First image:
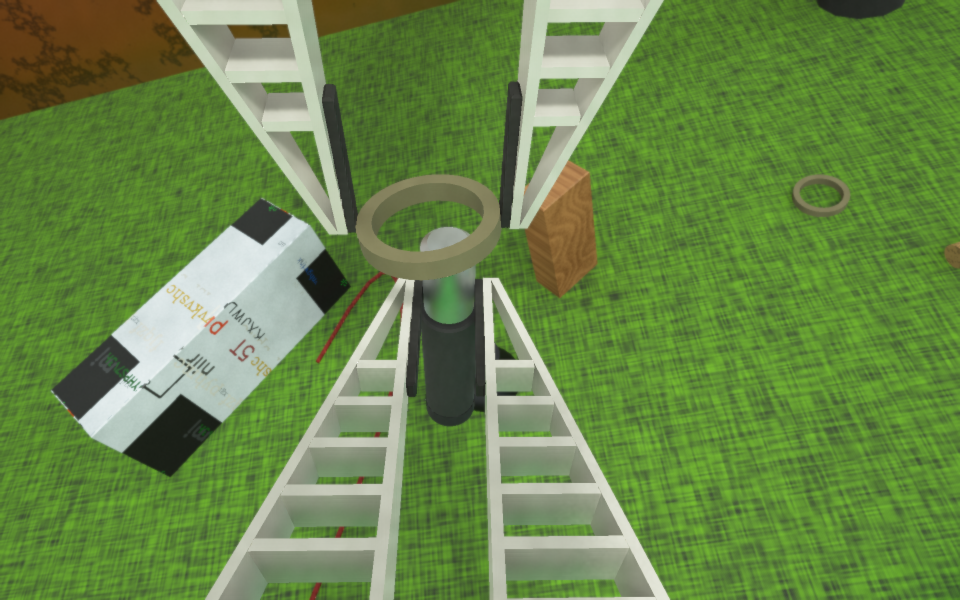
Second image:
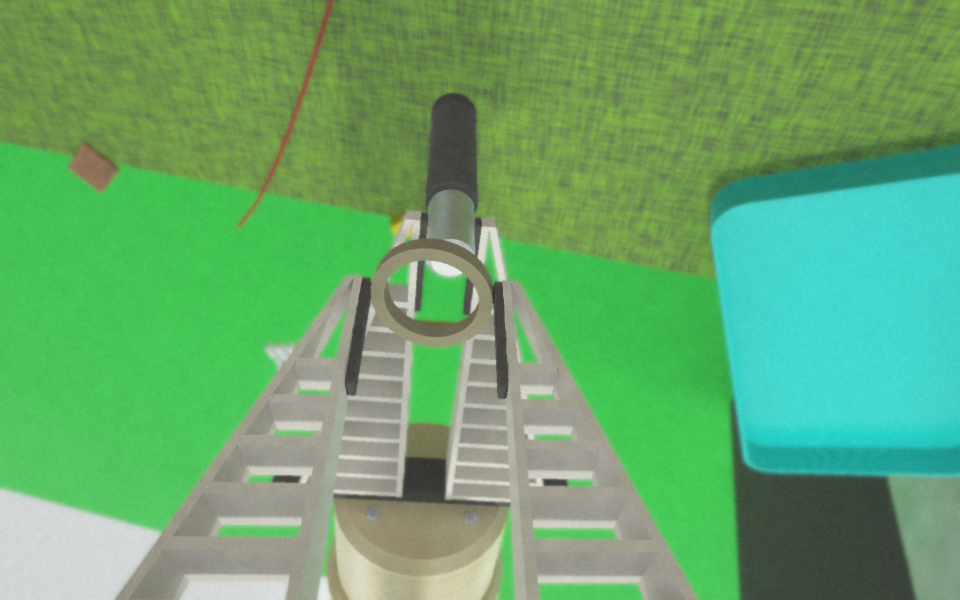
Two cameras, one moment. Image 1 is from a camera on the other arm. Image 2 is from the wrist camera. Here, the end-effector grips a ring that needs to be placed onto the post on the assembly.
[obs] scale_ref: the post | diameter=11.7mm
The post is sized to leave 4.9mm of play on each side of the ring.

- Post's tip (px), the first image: (448,241)
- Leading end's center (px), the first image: (430,233)
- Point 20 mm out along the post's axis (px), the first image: (447,165)
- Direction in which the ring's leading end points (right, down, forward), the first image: [0.09, 0.71, 0.70]
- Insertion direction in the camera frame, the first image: [-0.03, 0.62, 0.79]
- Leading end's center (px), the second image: (434,289)
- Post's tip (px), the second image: (449,262)
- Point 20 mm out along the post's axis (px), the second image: (448,325)
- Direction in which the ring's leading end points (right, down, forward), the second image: [0.08, -0.60, 0.79]
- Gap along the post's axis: 6 mm
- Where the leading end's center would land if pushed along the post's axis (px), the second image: (434,271)
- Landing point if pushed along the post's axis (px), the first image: (431,253)
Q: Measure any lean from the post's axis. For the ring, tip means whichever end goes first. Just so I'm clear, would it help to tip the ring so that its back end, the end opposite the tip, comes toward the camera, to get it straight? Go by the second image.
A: No
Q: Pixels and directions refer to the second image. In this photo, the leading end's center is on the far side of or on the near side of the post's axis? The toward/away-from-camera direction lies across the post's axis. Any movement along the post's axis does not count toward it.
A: Far side
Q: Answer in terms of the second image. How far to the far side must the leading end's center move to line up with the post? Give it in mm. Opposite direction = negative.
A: -3
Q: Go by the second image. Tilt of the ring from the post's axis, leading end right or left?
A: Right
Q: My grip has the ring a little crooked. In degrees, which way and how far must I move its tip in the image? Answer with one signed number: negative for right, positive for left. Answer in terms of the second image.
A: 6°
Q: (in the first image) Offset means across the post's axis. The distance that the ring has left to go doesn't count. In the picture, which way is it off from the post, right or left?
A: left
